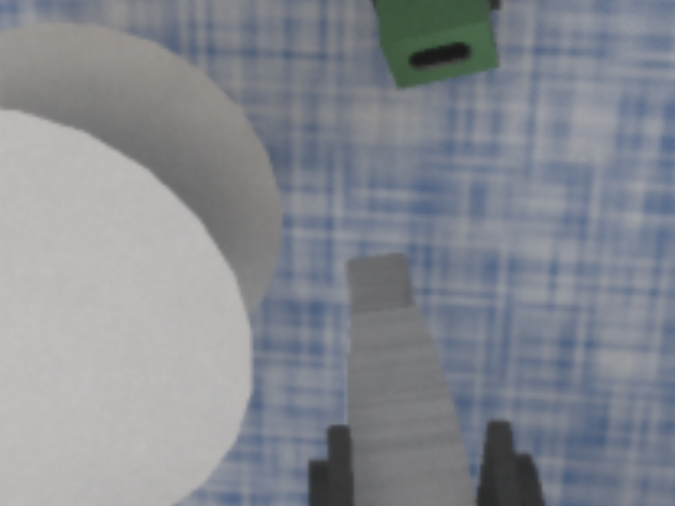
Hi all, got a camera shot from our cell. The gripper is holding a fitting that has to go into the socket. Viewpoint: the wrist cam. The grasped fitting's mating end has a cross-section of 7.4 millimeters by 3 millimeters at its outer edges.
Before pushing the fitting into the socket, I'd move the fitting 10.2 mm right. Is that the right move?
No. Tilt the fitting's tail end 4° left and 19° to the near side, pivoting on its tip. Turn it 17° counterclockwise, as seen from its tail end. Then make that move, and guide it straight in.

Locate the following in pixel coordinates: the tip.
[376, 258]

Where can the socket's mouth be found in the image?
[440, 56]

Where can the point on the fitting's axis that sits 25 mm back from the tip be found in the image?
[407, 481]

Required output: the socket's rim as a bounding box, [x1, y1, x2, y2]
[411, 44, 469, 68]

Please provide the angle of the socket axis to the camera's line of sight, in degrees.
49°

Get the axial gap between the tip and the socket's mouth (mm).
30.1 mm

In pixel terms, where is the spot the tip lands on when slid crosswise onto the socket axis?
[463, 250]

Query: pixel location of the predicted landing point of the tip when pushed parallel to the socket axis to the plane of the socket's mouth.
[363, 64]
